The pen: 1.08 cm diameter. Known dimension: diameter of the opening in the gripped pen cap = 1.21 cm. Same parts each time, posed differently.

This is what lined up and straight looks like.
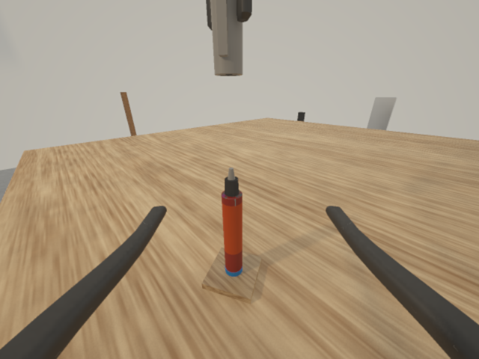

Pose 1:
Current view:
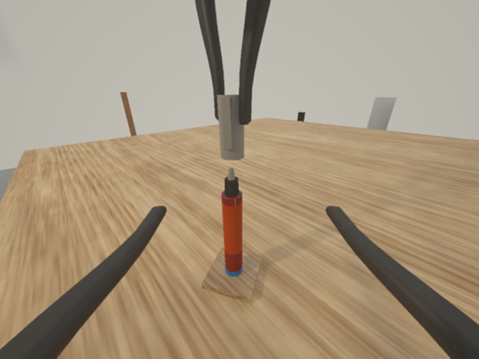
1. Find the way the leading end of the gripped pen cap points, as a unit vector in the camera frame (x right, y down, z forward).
[0.01, 0.91, 0.40]
